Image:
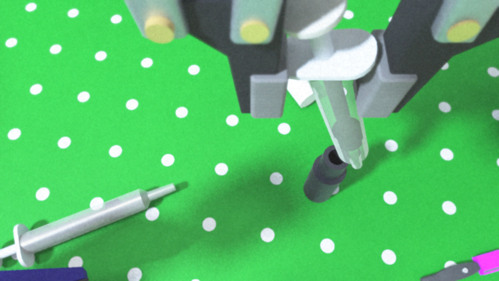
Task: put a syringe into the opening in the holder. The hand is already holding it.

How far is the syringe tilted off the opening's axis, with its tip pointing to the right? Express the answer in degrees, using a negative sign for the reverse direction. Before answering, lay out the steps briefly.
Tip at [357, 164]
50 mm back along its center line: [340, 107]
If it were straight, that would be at [406, 100]
The difference has a component of 63.5 px to the left
At about 3.69 px/mm, that's 63.5 / 3.69 = 17.2 mm
Its back end leans asin(17.2 / 50) = 20° that way, so its tip points to the right
Answer: 20
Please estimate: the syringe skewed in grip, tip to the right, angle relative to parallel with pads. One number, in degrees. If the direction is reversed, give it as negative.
20
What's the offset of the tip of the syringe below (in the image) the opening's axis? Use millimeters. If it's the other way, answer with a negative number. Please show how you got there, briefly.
Tip at [357, 164], opening at [336, 157]
Gap along the axis ≈ 3.6 mm
Pushed straight in, it lands at [354, 167]
Its miss has a component of 10.3 px toward the bottom of the picture
Scale that way ≈ 2.33 px/mm
Offset = 10.3 / 2.33 = 4.4 mm
Answer: 4.4
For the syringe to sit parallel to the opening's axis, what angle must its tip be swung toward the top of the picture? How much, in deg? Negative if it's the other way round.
-1
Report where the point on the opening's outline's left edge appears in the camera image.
[328, 157]
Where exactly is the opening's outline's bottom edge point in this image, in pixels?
[337, 164]
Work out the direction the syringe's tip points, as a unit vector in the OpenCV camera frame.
[0.35, 0.37, 0.86]
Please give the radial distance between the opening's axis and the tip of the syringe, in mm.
8.1
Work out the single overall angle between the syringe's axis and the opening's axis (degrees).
20
